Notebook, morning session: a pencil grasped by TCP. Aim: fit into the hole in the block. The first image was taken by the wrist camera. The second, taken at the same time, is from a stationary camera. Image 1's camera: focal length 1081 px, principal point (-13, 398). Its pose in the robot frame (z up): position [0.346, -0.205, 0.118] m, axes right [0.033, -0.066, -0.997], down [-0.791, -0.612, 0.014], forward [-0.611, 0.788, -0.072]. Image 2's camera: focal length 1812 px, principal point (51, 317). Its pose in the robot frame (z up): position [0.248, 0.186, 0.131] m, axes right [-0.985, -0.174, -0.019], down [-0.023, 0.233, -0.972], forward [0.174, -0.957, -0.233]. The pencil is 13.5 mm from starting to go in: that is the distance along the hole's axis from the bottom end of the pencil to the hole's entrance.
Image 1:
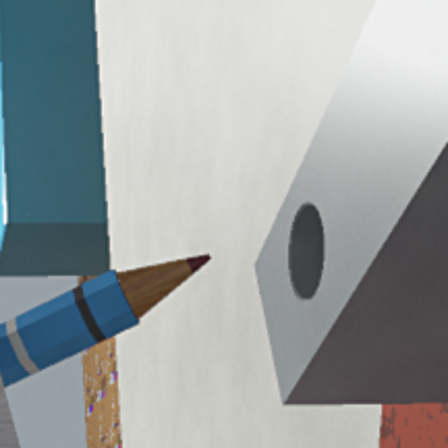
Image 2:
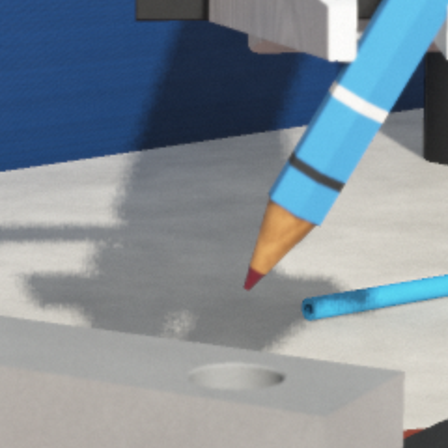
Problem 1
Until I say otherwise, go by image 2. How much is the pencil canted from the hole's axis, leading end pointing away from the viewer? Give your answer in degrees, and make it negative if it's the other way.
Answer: 1
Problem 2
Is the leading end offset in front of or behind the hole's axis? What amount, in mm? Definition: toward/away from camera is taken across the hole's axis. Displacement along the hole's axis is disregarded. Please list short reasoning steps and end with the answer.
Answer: Image 2: leading end at (246, 288), hole at (235, 376)
Image 1: leading end at (210, 256), hole at (305, 252)
Let g be the gap along the axis, d the offset away from image 2's camera, and s the offset to the right in image 2
s ≈ 1.4 mm
In image 2 it looks 12.5 mm out along the axis: 0.96 g + 0.26 d = 12.5
In image 1 it looks 13.5 mm out along the axis: 0.94 g - 0.31 d + 0.15 s = 13.5
Solving: g = 13.5 mm, d = -1.9 mm
So: 1.9 mm in front
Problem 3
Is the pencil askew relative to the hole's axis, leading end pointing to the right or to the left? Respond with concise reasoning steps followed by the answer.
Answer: Leading end at (246, 288)
30 mm back along its center line: (354, 107)
If it were straight, that would be at (247, 79)
The difference has a component of 107.4 px to the right
At about 7.22 px/mm, that's 107.4 / 7.22 = 14.9 mm
Its back end leans asin(14.9 / 30) = 30° that way, so its leading end points to the left
So: left
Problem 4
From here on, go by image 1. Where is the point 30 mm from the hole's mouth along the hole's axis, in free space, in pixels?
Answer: (102, 253)
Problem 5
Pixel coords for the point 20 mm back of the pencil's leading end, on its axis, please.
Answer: (87, 315)
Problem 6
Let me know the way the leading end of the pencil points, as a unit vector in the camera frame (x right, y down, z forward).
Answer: [0.88, -0.42, -0.23]
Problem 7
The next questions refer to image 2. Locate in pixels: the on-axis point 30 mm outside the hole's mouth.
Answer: (236, 173)
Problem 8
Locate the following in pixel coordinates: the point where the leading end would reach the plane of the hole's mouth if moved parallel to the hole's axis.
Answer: (245, 379)
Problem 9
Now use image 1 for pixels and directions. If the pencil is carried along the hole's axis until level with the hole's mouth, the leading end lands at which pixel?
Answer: (299, 255)
